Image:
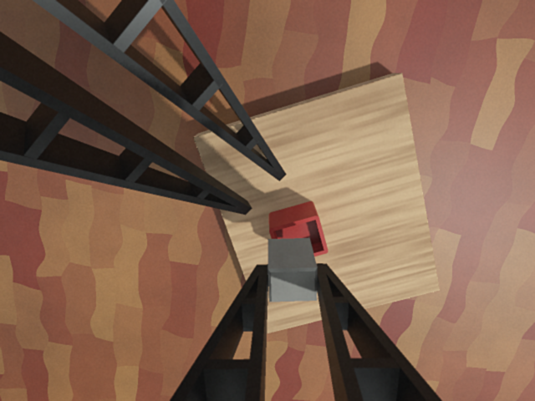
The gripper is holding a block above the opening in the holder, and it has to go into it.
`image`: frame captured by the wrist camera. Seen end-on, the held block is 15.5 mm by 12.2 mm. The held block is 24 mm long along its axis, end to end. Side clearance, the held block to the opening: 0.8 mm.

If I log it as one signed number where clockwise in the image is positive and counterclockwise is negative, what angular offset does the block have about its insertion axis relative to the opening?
15°
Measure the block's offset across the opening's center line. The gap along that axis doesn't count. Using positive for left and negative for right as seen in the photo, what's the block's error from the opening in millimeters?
+4.6 mm
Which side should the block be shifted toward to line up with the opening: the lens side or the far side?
the lens side
